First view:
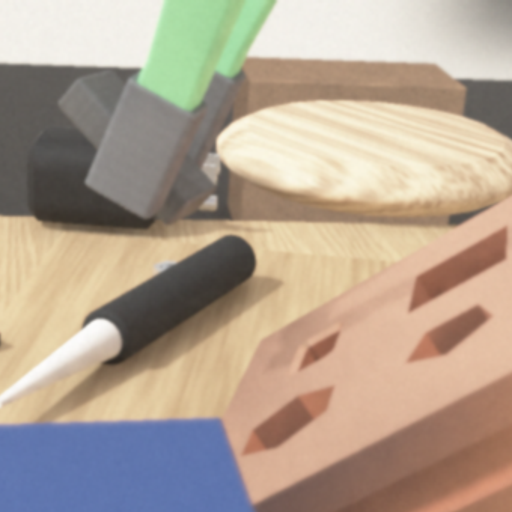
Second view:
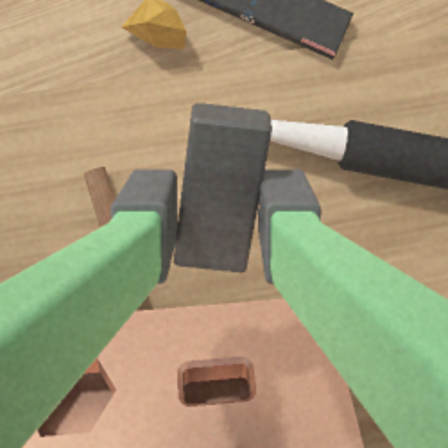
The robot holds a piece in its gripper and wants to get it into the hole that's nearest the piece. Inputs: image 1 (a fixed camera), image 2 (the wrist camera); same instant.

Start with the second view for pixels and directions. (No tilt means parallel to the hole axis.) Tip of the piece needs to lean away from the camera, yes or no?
Yes
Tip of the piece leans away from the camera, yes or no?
No
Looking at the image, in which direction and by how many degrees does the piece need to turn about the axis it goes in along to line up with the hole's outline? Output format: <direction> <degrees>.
counterclockwise 5
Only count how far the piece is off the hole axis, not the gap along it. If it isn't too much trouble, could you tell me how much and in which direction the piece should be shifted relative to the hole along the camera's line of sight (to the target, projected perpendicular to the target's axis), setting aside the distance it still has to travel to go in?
4 mm toward the camera
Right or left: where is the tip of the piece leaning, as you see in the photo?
left
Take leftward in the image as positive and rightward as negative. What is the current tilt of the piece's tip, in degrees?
9°
